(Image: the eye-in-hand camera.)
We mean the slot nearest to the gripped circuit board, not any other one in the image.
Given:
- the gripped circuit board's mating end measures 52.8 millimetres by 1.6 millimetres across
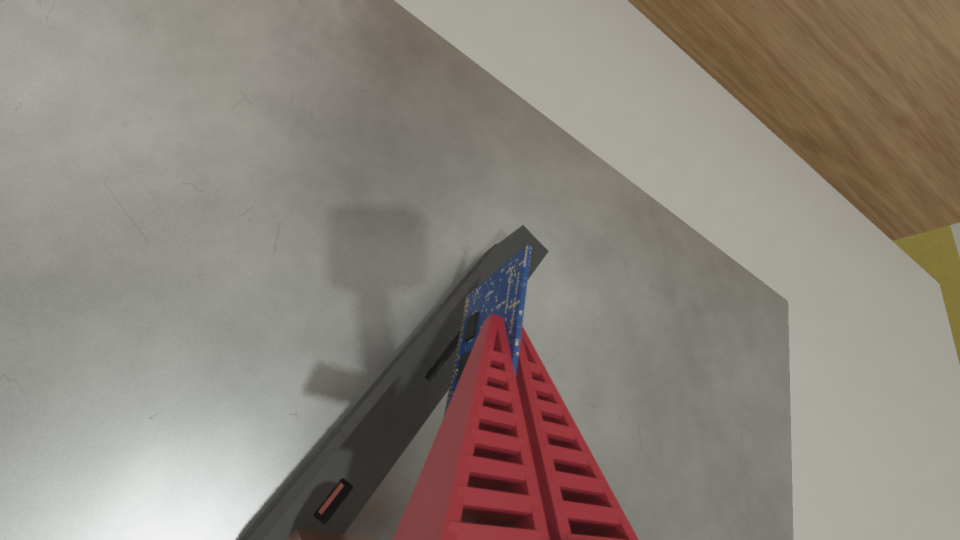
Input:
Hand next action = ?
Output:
Tilt the gripped circuit board's tail end 4 degrees down in the image and 2 degrees away from the camera, pivoting on its leading end. Roll it 26 degrees clockwise, as seen from its tail end. Shift the gripped circuit board 11 mm up in the image and 12 mm away from the camera. Then slide it straight in.
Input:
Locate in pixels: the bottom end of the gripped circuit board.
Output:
(456, 360)
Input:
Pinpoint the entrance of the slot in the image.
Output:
(467, 327)
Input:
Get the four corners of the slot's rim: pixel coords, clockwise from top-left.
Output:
(499, 280), (504, 285), (430, 382), (424, 376)
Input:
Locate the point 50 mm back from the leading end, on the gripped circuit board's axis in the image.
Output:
(516, 331)
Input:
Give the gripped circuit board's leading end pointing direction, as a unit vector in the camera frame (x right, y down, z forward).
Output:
[-0.37, 0.36, 0.86]
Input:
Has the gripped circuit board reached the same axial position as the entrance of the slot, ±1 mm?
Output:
no
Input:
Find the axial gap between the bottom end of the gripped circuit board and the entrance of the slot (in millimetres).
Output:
7 mm
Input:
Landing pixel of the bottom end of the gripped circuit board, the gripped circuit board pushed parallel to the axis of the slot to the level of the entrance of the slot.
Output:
(449, 362)
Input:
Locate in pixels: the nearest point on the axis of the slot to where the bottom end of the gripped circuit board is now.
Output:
(474, 324)
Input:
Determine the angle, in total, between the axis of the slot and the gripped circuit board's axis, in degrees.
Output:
5 degrees
